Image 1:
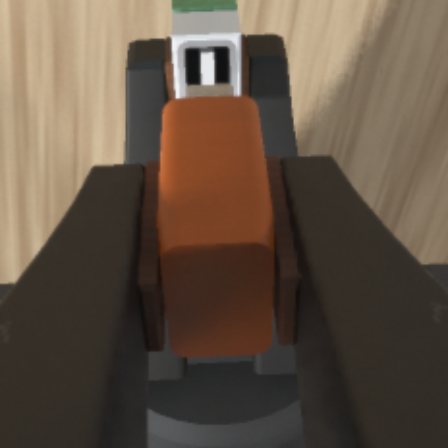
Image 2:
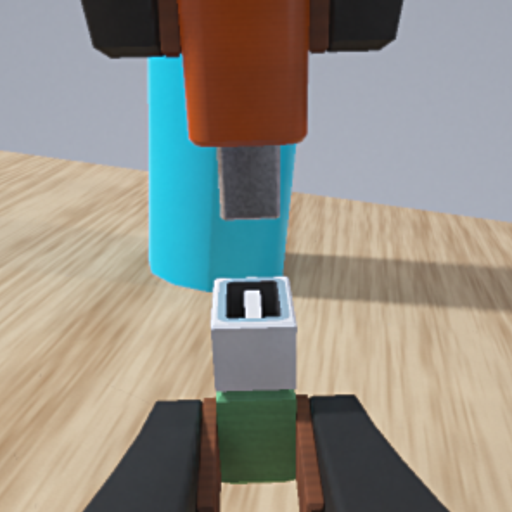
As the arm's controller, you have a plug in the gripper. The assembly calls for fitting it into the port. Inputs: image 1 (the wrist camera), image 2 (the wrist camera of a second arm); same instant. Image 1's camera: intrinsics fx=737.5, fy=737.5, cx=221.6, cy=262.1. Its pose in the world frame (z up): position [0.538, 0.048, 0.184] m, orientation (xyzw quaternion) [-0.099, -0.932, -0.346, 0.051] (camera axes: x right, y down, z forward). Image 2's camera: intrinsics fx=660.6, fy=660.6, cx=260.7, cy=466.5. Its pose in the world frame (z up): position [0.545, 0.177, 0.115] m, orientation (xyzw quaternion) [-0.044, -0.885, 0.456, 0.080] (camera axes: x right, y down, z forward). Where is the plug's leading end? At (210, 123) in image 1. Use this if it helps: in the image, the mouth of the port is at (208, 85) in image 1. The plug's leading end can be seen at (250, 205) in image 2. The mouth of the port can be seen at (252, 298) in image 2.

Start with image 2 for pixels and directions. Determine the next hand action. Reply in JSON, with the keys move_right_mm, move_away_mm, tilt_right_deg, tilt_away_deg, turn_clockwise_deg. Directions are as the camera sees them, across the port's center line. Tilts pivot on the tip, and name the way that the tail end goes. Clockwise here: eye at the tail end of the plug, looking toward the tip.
{"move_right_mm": 0.0, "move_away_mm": -0.1, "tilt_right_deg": 0, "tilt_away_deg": 0, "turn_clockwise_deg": 0}
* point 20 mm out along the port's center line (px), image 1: (212, 159)
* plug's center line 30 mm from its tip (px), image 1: (217, 269)
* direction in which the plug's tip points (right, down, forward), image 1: [-0.04, -0.66, 0.75]
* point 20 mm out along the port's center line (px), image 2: (247, 117)
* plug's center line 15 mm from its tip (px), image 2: (244, 49)
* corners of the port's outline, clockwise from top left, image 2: (226, 282), (277, 280), (281, 317), (225, 319)
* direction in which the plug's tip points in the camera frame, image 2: [0.02, 0.81, 0.59]
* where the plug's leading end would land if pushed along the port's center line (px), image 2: (252, 298)
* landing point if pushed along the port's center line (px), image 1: (208, 84)
